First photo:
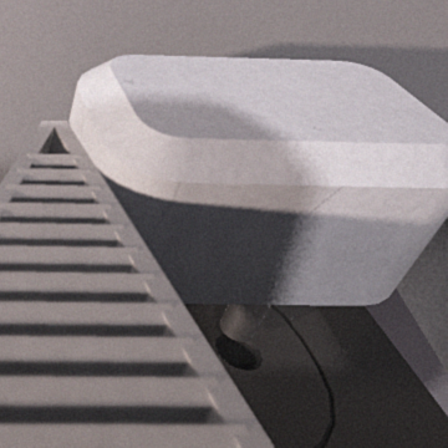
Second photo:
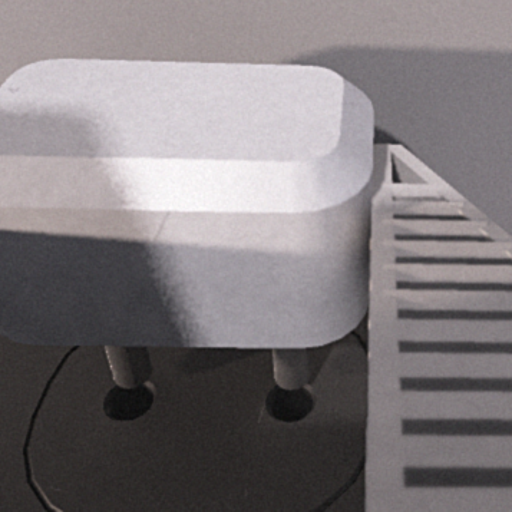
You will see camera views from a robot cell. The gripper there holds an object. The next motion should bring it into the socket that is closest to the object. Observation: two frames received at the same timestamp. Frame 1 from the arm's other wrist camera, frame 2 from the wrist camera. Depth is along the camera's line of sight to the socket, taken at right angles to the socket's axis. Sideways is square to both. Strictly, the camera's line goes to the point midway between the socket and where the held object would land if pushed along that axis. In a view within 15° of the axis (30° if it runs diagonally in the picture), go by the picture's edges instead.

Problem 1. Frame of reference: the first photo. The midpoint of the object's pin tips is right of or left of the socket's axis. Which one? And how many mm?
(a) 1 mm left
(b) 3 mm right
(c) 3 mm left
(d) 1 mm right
a
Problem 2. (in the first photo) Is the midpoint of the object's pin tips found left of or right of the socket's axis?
left
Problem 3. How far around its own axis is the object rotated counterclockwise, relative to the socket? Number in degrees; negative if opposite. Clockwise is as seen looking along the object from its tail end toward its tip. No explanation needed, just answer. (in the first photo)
0
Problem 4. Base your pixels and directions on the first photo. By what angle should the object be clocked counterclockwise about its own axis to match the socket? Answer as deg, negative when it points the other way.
0
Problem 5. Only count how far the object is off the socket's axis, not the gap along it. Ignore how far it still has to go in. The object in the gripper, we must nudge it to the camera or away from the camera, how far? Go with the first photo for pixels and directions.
To the camera, 2 mm.
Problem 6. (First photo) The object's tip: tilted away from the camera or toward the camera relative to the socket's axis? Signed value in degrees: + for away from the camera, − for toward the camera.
0
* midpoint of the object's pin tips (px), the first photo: [168, 330]
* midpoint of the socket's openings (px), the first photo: [171, 351]
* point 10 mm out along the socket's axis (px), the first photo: [193, 302]
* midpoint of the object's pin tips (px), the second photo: [214, 376]
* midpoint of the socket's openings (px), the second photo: [211, 400]
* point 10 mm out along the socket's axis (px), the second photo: [200, 344]
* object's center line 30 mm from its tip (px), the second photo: [179, 178]
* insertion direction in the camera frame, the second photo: [-0.04, 0.81, 0.59]
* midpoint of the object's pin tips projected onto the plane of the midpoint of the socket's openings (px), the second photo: [215, 383]
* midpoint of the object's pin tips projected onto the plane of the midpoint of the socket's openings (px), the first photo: [165, 336]
